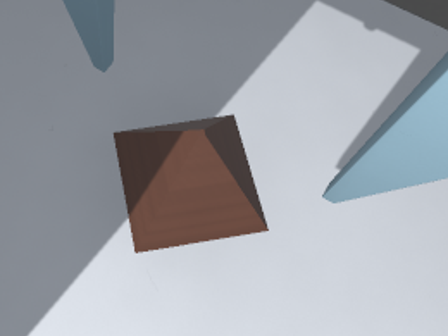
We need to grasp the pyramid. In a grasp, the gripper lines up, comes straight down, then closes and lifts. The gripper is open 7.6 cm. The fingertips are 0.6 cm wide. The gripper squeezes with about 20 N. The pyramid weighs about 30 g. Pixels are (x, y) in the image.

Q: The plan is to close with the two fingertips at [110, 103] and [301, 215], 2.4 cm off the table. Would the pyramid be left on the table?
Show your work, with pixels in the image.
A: Way in: clear.
The fingers overlap it by 1.4 cm from their tips.
They meet a corner or a slope.
That's too steep for friction to hold.
Answer: Yes
